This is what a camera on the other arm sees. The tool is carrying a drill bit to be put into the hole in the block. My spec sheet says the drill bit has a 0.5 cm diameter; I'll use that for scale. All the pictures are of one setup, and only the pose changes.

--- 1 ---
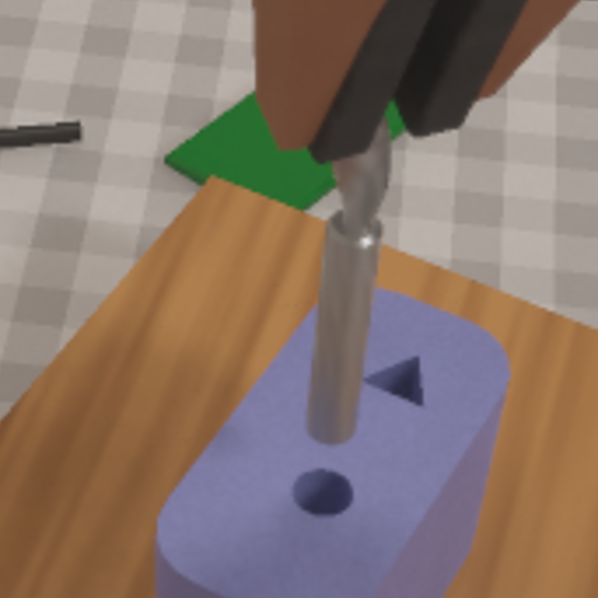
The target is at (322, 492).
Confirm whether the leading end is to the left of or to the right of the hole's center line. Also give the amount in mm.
0.0 mm
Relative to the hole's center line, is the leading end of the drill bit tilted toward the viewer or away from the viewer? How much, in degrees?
0°
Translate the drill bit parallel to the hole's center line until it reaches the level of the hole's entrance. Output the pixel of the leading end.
(322, 492)

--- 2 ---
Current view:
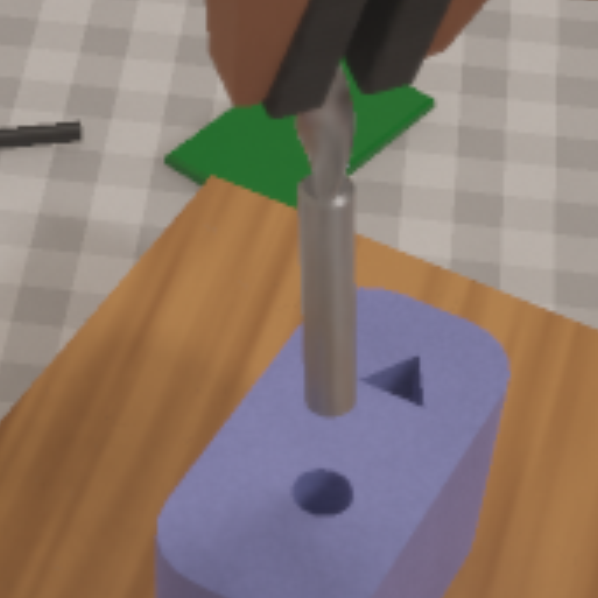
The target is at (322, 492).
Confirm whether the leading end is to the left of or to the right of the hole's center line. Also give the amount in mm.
0.3 mm left
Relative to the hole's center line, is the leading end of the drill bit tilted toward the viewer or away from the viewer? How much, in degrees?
1° toward
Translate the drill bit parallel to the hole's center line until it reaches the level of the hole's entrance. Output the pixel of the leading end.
(320, 488)

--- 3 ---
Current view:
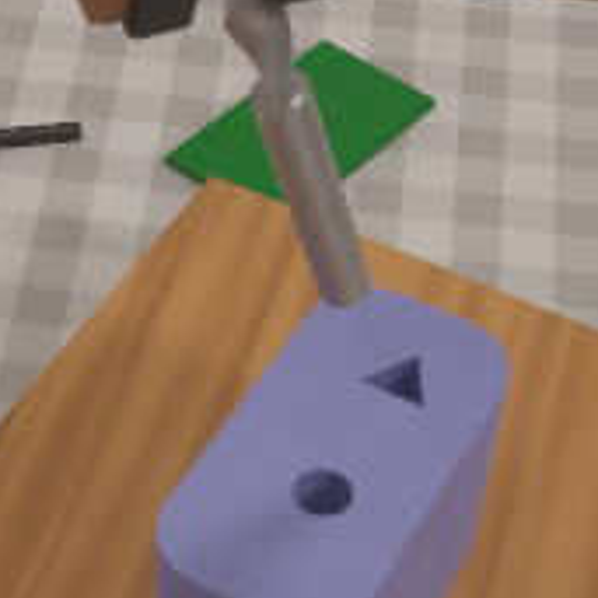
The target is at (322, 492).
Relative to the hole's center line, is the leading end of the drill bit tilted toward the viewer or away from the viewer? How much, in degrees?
10° away
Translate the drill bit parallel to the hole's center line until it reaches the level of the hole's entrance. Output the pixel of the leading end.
(323, 482)

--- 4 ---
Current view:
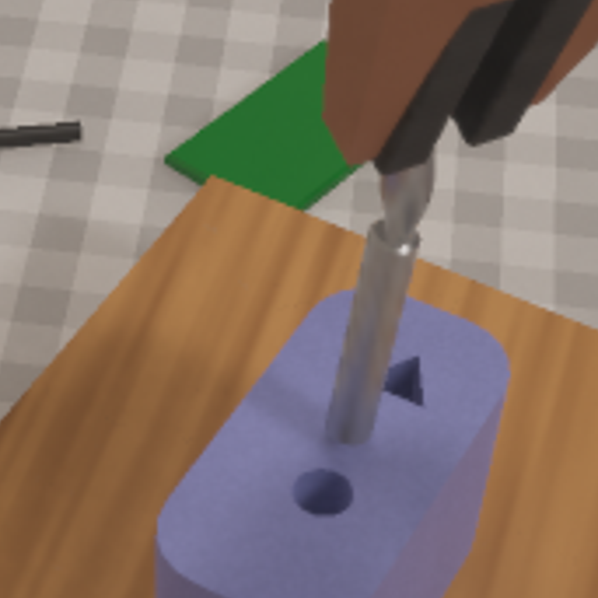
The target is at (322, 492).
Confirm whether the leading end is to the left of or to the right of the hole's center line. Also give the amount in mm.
1.8 mm right
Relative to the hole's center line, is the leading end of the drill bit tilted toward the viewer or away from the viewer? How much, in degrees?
3° toward
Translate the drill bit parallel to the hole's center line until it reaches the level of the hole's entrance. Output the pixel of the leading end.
(347, 440)

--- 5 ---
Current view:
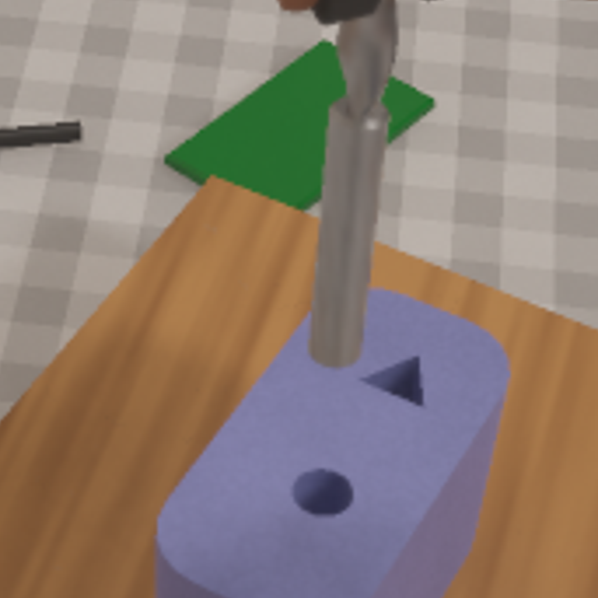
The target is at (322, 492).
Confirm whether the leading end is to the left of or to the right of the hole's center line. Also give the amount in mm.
0.5 mm left
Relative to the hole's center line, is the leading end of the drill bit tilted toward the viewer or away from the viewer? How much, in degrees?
5° toward
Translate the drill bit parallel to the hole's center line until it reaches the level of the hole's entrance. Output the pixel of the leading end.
(317, 501)

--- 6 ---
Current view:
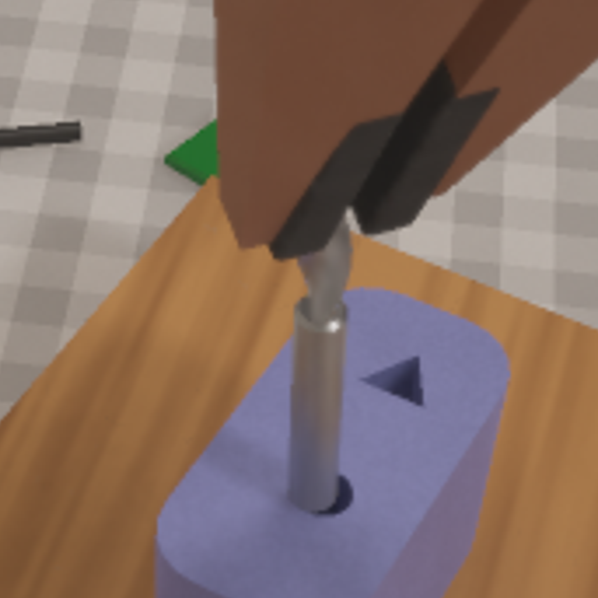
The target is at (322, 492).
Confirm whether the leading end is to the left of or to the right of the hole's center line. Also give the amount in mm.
1.0 mm left
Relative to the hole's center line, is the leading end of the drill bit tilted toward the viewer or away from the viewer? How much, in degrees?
1° away
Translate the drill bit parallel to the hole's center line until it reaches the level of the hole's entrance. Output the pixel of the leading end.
(311, 497)
